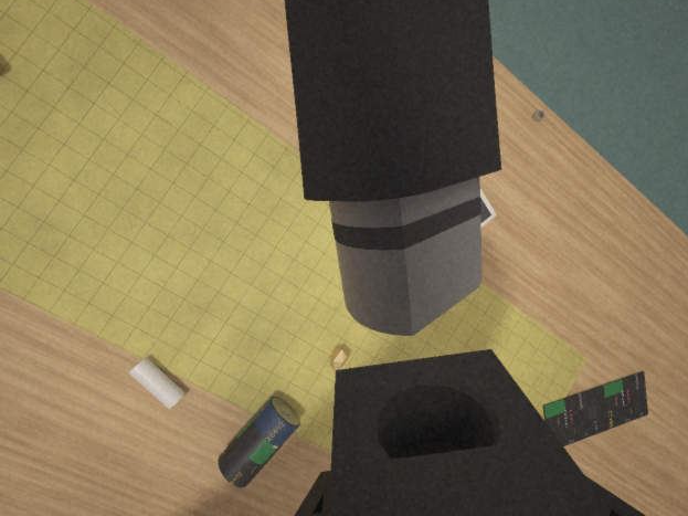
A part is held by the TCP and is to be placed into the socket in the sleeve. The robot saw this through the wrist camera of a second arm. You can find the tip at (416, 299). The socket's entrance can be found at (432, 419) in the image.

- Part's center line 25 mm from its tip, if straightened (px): (395, 59)
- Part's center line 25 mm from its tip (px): (395, 59)
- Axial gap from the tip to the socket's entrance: 22.6 mm

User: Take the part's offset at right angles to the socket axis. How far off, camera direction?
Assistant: 5.2 mm too close to the camera.

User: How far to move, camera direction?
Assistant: 5.2 mm away from the camera.

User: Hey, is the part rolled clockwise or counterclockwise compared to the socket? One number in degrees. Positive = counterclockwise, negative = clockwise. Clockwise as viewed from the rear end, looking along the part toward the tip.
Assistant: 41.7
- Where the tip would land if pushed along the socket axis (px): (429, 448)
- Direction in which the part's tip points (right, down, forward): [0.13, 0.94, 0.30]
